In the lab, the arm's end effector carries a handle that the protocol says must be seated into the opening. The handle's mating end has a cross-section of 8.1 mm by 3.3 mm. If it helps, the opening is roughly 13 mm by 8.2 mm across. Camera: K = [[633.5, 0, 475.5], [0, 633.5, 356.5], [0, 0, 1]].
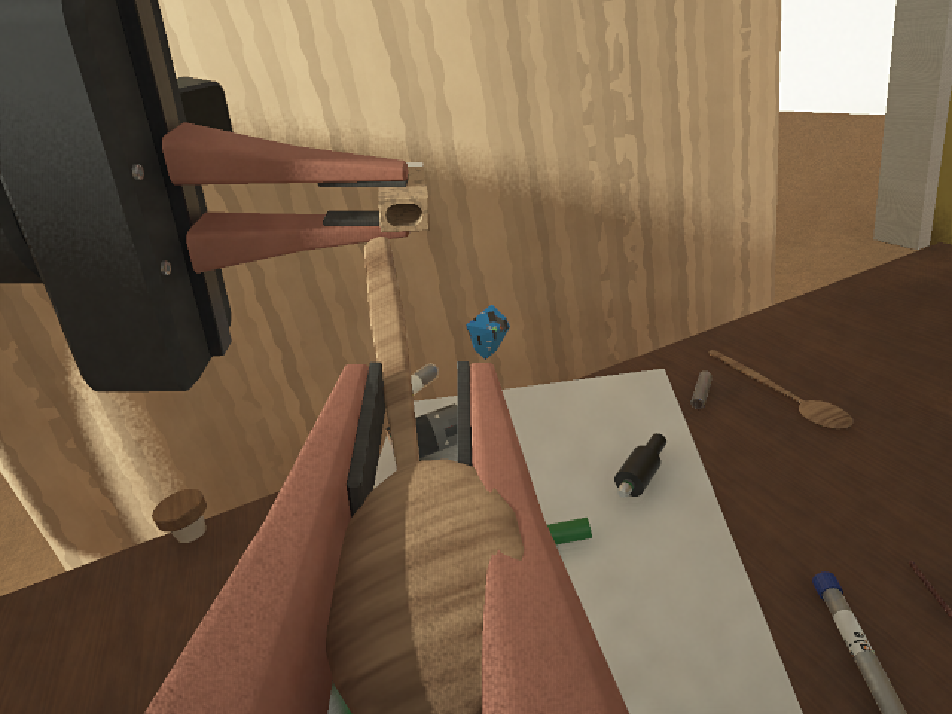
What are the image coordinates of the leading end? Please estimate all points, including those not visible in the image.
[376, 241]
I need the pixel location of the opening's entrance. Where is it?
[404, 215]
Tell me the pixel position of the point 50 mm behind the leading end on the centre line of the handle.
[386, 310]
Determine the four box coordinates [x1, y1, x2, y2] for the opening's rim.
[385, 203, 422, 226]
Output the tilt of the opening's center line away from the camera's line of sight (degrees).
21 deg
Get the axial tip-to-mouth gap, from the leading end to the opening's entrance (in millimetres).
33.0 mm
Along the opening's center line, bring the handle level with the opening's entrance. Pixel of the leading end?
[377, 203]
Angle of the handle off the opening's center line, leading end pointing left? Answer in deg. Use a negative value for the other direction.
4
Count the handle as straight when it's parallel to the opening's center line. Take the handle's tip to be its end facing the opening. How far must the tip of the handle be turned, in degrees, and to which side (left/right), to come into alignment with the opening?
4 degrees, right
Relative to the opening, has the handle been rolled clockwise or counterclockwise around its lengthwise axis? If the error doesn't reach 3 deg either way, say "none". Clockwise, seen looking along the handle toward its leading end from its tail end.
counterclockwise
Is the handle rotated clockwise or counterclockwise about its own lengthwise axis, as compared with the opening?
counterclockwise
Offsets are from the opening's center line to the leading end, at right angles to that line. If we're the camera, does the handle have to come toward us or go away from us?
away from us
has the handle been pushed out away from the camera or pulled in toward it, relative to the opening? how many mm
pulled in toward the camera, 4.0 mm
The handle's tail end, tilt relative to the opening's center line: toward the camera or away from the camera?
toward
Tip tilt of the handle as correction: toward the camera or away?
As correction, the tip should be tilted 4° toward the camera.
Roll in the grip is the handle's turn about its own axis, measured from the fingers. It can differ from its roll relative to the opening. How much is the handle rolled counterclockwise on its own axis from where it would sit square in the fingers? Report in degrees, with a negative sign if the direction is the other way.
22
